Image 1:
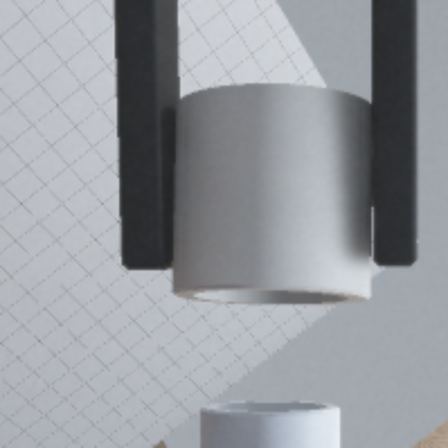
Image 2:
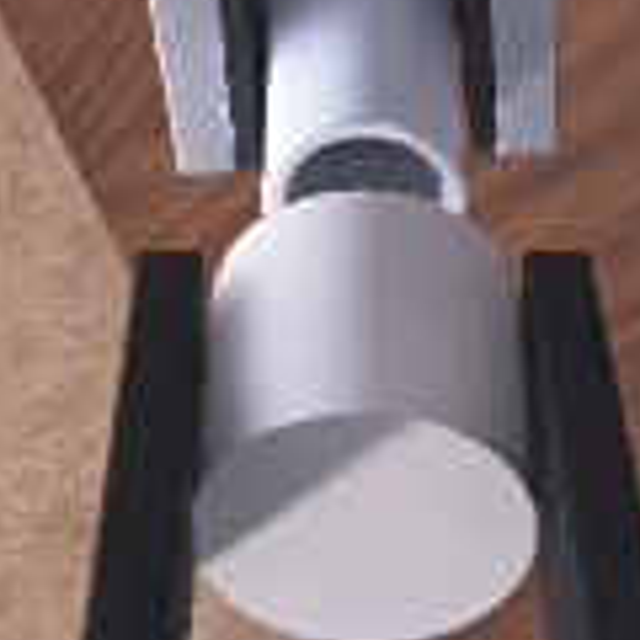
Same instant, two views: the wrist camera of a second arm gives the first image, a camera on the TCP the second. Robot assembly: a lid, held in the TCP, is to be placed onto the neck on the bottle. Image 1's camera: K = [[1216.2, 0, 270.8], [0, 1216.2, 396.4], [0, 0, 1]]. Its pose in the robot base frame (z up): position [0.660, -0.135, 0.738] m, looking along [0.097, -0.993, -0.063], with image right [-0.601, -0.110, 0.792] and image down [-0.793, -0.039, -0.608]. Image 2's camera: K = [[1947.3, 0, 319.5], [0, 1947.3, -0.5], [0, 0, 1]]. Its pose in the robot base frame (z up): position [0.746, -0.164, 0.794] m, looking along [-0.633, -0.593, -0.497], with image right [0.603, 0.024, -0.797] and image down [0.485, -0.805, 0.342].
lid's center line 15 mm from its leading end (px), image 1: (274, 144)
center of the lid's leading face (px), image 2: (365, 304)
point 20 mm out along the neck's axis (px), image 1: (269, 201)
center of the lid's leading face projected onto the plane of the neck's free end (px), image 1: (271, 406)
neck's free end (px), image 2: (364, 204)
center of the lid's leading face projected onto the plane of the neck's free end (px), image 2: (363, 205)
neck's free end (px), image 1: (270, 406)
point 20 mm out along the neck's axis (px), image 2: (369, 402)
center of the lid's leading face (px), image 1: (270, 297)

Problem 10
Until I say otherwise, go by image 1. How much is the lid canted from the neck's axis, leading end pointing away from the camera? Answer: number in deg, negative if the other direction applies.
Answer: -5
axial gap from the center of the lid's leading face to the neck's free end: 11 mm
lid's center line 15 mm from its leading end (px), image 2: (363, 486)
